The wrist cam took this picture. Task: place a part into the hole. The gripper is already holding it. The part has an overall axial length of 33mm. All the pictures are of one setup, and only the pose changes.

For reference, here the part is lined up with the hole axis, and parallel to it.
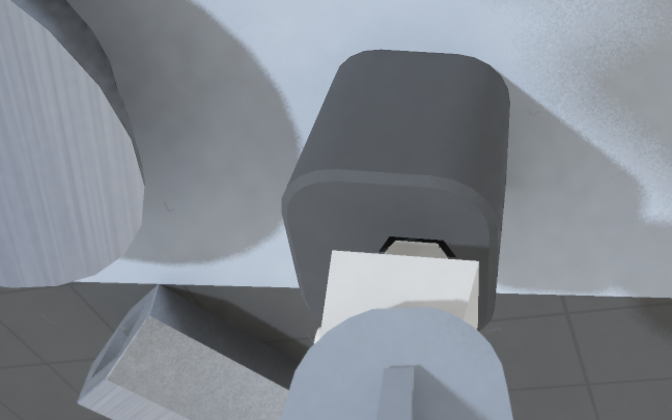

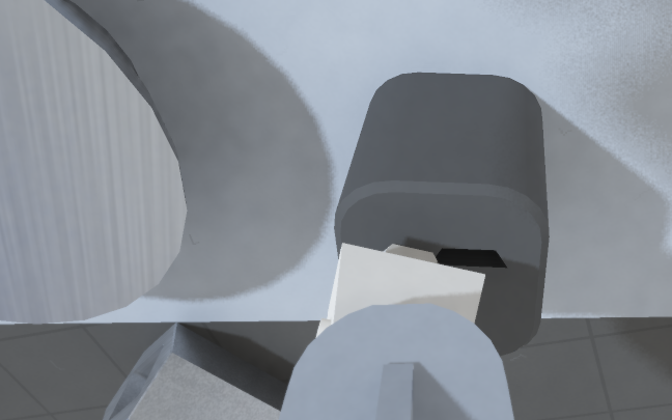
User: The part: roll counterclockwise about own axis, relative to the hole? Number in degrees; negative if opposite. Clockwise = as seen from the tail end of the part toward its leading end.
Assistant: -14
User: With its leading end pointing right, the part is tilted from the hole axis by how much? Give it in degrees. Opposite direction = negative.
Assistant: 0
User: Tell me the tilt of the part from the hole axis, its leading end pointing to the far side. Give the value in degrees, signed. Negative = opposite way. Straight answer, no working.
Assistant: 0
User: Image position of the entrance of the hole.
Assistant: (468, 257)
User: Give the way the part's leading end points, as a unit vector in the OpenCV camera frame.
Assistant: [0.03, -0.60, 0.80]
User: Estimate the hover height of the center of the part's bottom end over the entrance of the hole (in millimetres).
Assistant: 0.3 mm
